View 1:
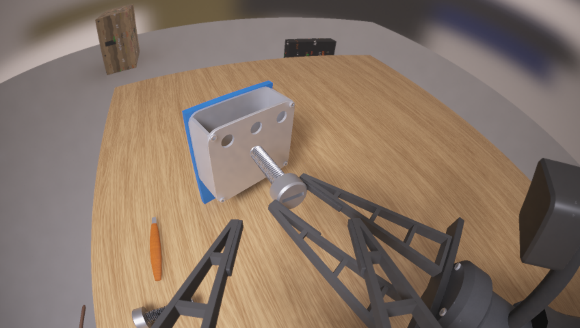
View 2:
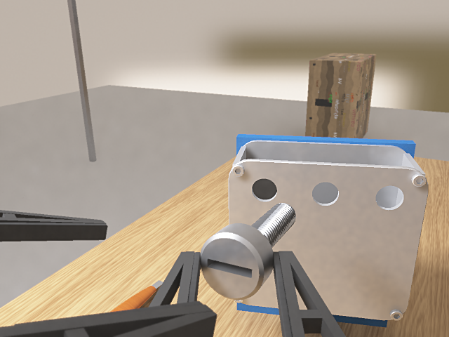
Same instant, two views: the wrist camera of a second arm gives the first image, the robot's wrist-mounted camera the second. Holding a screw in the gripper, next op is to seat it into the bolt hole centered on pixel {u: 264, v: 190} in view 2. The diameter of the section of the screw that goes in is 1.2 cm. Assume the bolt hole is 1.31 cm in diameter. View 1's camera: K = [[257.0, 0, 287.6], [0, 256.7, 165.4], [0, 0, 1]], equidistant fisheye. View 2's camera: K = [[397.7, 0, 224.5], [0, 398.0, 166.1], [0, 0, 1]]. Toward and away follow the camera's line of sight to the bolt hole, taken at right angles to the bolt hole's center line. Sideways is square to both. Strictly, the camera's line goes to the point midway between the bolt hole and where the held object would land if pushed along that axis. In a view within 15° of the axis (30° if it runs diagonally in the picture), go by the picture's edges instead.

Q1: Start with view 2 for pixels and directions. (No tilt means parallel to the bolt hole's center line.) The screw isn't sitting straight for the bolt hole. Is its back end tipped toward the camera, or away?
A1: Toward
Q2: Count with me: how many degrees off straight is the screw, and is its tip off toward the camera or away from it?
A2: 7 degrees, away from the camera.
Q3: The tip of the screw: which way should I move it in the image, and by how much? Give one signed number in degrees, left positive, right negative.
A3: 16°
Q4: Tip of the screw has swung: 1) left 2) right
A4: 2
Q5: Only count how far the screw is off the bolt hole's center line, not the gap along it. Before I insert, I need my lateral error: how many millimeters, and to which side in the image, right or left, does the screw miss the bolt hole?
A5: 11.1 mm, right
